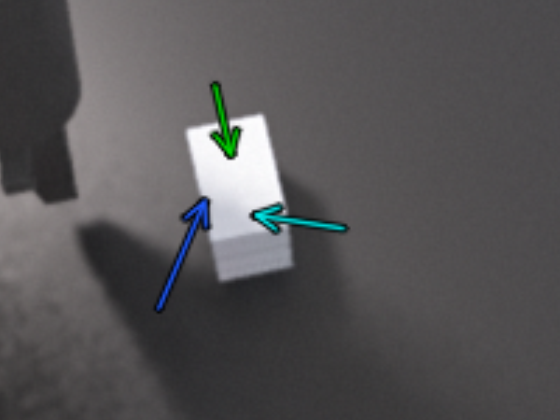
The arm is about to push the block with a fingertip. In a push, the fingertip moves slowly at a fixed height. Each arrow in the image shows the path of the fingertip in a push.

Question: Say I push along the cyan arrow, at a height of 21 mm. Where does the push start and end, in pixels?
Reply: From (344, 228) to (255, 215)

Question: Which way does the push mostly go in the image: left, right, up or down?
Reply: left

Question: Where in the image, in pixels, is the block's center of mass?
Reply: (240, 199)

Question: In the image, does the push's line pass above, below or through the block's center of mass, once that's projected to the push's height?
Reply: Below it

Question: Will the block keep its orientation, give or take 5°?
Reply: No
